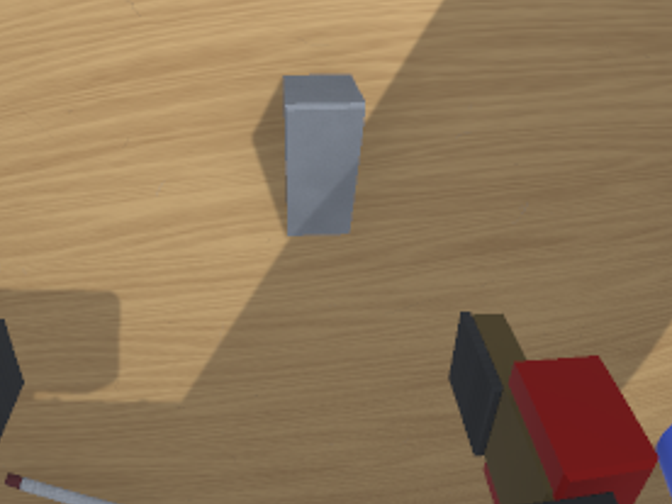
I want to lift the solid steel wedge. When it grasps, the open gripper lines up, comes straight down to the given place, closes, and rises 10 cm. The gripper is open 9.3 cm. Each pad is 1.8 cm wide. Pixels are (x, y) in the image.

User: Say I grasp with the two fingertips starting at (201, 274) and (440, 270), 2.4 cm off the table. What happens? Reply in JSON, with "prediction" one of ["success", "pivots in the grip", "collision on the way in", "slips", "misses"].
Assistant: {"prediction": "misses"}
